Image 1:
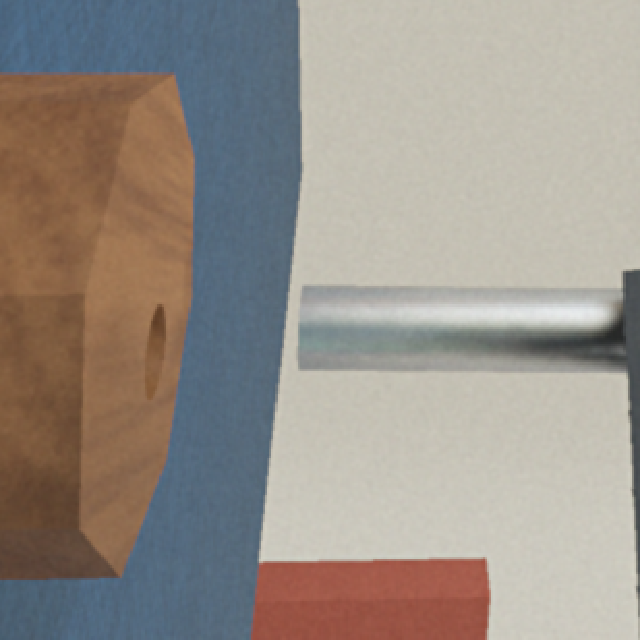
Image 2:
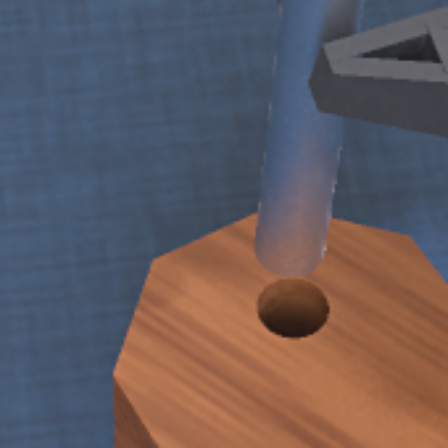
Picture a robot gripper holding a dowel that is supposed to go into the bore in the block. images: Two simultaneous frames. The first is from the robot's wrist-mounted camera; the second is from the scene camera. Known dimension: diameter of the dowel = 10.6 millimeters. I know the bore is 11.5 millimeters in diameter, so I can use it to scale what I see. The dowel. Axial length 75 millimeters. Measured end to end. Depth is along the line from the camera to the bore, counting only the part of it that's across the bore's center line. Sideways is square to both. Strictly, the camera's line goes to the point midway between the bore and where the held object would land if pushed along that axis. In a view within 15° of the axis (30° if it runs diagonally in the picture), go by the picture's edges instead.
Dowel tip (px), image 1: (301, 326)
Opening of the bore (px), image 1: (155, 351)
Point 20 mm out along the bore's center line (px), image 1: (304, 349)
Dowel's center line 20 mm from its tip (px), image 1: (446, 328)
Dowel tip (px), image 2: (289, 248)
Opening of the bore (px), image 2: (292, 308)
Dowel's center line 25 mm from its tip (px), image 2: (303, 144)
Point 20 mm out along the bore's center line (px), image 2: (300, 234)
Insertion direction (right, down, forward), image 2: [0.02, 0.56, 0.83]
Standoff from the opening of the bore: 20 mm
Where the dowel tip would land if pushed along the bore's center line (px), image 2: (282, 319)
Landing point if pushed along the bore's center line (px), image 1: (158, 328)
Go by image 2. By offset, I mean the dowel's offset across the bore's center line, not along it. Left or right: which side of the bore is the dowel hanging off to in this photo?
left
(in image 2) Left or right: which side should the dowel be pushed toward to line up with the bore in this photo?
right
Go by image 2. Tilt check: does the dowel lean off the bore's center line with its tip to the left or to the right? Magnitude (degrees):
1.1 degrees left
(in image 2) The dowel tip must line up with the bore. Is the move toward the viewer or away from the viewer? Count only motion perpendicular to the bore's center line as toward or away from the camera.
Away
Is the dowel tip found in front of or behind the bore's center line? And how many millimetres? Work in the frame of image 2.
2 mm in front
